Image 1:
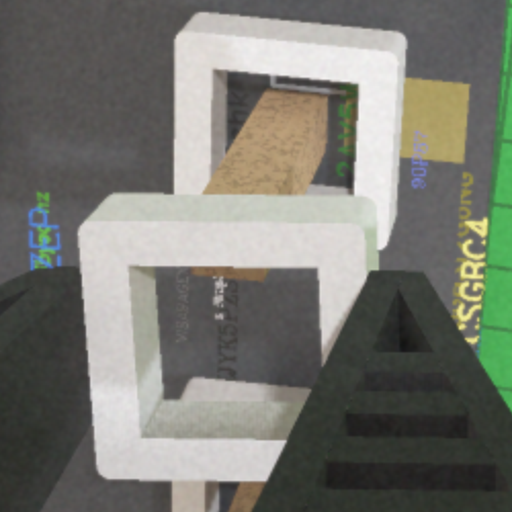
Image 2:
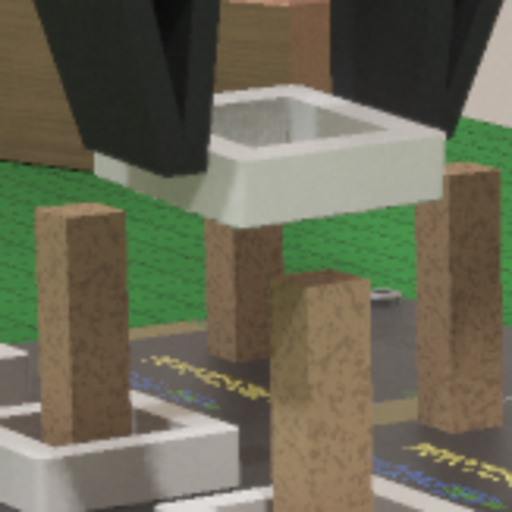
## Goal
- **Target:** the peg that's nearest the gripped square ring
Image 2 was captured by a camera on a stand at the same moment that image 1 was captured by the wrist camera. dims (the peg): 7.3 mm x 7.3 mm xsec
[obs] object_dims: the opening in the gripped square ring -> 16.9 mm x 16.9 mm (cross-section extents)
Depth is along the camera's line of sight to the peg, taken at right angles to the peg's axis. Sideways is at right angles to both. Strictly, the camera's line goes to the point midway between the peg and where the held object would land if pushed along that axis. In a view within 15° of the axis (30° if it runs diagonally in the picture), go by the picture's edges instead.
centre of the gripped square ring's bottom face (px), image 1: x=247, y=320
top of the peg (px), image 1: x=228, y=245
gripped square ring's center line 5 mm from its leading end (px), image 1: x=233, y=345
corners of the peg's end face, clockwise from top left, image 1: x=191, y=209, x=265, y=216, x=263, y=281, x=191, y=274
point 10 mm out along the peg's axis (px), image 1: x=199, y=298
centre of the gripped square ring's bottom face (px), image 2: x=268, y=187
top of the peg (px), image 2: x=319, y=278
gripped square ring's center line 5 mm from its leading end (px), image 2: x=269, y=138
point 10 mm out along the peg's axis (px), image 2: x=317, y=179
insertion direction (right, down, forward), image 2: [0.00, 0.98, 0.22]
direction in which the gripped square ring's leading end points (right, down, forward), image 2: [-0.06, 0.96, 0.29]
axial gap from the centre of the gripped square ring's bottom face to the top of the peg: 9 mm
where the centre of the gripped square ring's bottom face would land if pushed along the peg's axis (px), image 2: x=269, y=279
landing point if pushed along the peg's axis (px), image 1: x=270, y=270

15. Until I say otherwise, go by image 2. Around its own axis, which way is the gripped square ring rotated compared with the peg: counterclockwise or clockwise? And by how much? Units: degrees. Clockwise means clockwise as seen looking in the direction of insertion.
5° counterclockwise

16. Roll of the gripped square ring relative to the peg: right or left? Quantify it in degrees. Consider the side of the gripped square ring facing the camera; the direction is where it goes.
5° right

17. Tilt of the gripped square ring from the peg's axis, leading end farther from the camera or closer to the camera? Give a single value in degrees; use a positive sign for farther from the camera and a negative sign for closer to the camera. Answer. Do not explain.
+5

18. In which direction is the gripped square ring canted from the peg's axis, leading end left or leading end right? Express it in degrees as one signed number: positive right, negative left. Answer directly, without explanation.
-3

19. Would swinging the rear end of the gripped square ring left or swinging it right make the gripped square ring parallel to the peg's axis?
left
